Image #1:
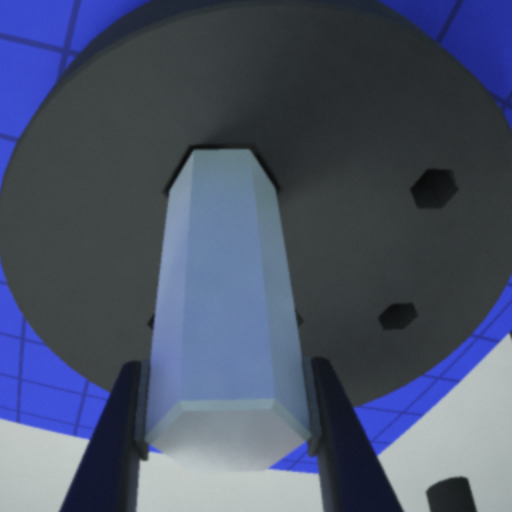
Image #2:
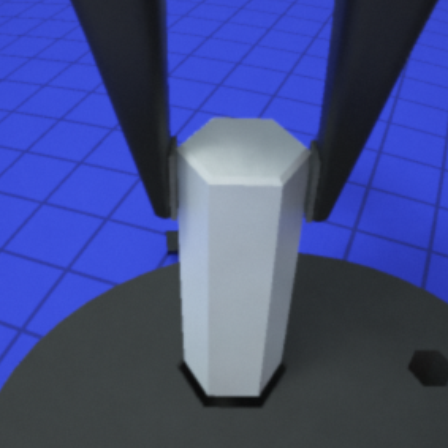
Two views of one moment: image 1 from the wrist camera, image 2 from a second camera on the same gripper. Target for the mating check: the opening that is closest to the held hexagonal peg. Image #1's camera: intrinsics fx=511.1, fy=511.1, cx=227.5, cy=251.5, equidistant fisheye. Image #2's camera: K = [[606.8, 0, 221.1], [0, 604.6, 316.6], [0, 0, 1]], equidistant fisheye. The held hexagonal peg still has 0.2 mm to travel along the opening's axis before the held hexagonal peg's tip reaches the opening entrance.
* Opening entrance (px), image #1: (222, 190)
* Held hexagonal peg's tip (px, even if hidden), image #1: (222, 187)
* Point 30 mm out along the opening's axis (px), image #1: (224, 258)
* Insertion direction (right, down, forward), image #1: [-0.02, -0.65, 0.76]
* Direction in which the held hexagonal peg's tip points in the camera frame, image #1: [-0.02, -0.65, 0.76]
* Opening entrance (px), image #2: (232, 366)
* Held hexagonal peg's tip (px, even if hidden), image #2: (232, 363)
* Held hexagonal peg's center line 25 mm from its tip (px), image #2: (235, 310)
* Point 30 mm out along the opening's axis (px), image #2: (236, 301)
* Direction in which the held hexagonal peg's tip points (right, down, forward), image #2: [-0.02, 0.65, 0.76]
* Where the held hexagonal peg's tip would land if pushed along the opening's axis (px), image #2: (232, 363)
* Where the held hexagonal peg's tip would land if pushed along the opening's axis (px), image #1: (222, 186)
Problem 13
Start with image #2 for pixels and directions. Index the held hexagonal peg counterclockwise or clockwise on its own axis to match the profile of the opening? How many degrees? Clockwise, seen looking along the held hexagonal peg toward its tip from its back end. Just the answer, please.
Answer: 0.0 degrees
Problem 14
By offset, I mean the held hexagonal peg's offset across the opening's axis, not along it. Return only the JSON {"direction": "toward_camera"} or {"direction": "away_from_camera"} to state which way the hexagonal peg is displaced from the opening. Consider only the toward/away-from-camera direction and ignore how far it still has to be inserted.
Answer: {"direction": "away_from_camera"}
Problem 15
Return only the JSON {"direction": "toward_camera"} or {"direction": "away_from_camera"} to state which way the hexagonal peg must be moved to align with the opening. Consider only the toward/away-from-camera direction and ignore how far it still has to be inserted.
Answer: {"direction": "toward_camera"}
